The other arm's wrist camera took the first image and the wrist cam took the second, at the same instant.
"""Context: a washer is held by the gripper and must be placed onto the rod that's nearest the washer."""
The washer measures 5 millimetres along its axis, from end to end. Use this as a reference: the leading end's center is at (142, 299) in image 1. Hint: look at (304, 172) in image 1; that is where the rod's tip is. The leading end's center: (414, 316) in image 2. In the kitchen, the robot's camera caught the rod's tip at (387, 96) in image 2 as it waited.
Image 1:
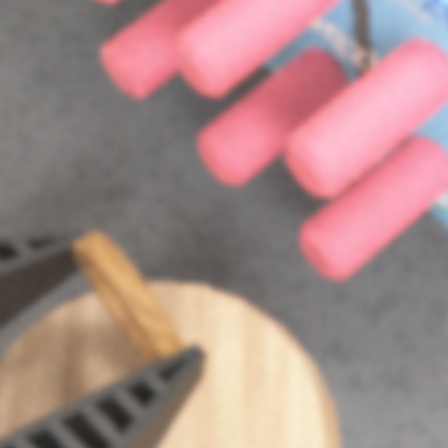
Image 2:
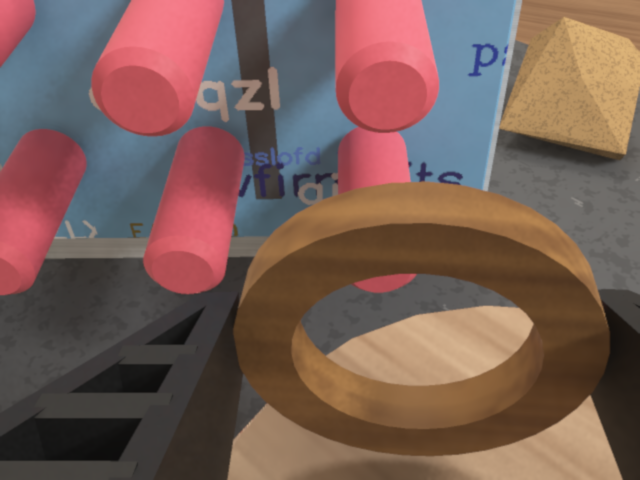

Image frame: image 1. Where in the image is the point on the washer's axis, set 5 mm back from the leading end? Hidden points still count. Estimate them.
(122, 312)

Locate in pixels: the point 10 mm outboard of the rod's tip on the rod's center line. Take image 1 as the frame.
(270, 200)

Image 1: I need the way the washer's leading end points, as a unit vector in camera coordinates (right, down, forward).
[0.78, -0.59, 0.22]

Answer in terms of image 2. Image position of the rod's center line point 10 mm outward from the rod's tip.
(391, 133)

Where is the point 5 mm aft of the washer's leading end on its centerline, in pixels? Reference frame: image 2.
(414, 357)

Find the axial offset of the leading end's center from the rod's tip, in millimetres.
45.6

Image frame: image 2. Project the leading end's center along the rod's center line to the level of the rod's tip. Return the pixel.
(387, 82)

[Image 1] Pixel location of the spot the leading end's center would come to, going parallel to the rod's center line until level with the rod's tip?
(303, 166)

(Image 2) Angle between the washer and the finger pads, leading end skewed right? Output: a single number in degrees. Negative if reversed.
5

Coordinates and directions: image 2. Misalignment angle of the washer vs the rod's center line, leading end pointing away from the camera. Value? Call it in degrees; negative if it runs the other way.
1

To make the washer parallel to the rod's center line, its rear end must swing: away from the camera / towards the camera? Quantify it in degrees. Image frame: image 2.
1 degree away

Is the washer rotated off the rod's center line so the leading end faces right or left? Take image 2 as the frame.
right

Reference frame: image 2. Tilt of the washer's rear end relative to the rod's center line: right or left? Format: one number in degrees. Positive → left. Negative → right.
5

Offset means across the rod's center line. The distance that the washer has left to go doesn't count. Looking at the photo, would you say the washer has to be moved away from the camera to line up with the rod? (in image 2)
Yes

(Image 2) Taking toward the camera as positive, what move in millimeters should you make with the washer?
-2.3 mm

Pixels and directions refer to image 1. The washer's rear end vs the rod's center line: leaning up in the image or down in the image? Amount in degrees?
4 degrees up

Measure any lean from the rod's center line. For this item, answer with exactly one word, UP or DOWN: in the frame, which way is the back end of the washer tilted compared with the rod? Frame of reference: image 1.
UP
